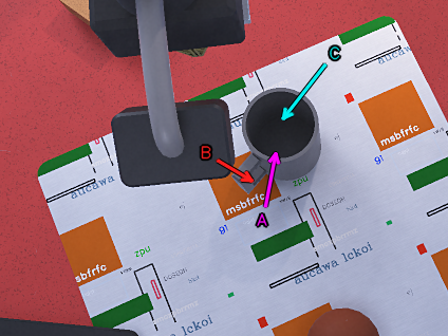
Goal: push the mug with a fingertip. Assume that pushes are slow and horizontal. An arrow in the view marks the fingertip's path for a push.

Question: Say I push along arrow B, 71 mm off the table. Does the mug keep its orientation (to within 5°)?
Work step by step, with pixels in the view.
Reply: The push goes from (218, 160) to (251, 180).
In the view, it goes mostly right.
The center of mass is at (279, 142). Projected to the push's height, it's at (276, 134).
The push's line passes below the center of mass.
Pushing right, below the center of mass, turns it counterclockwise.
Answer: No.
